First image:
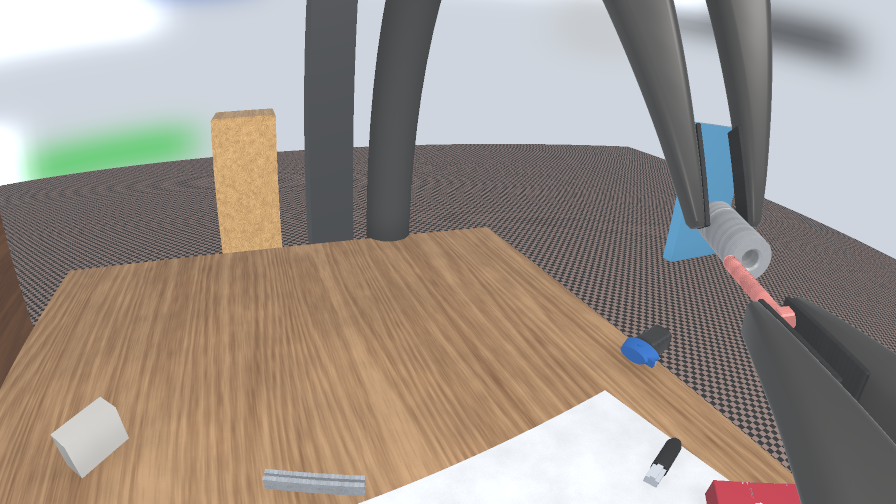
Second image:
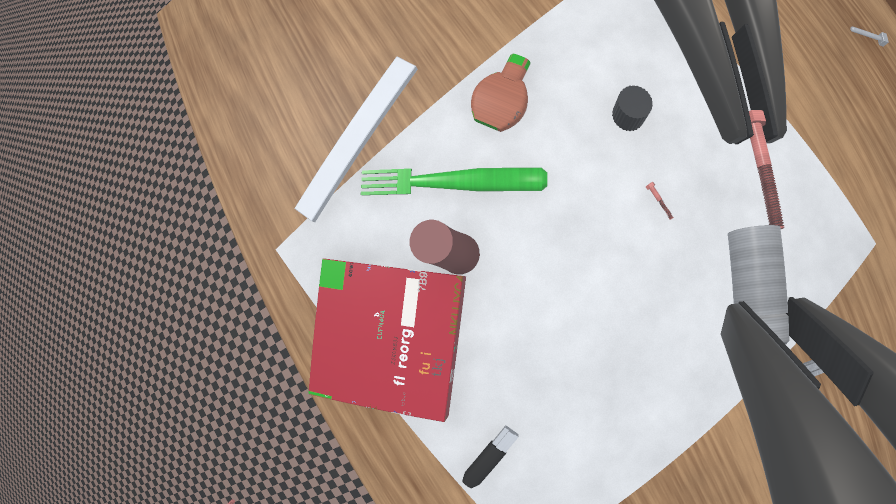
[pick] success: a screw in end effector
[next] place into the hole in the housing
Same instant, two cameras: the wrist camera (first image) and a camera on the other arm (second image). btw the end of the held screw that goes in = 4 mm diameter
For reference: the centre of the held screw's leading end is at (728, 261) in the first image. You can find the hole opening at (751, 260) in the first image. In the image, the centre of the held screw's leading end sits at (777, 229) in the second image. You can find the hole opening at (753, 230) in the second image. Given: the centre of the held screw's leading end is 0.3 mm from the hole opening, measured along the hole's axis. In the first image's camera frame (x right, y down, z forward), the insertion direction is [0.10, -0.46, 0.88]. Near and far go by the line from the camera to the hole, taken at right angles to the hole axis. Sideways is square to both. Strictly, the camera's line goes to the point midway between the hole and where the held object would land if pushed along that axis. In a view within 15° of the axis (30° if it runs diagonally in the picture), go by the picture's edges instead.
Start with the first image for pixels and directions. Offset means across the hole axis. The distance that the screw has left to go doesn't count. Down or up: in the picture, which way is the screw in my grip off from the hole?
down

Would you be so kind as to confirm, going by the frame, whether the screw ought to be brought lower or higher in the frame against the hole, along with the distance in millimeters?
Higher, 5 mm

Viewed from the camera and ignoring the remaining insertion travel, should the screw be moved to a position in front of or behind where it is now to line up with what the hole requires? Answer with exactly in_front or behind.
behind

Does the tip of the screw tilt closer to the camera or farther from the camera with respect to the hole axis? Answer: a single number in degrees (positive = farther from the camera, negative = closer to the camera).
-3

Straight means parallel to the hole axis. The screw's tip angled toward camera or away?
toward
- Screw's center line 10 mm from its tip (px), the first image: (746, 280)
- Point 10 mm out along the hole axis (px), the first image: (767, 279)
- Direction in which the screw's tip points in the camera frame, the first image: [0.04, -0.46, 0.88]
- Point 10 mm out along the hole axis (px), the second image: (748, 188)
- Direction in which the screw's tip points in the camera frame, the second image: [0.08, 0.98, -0.16]
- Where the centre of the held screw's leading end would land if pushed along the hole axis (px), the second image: (777, 230)
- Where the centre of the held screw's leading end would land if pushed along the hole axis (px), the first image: (728, 260)
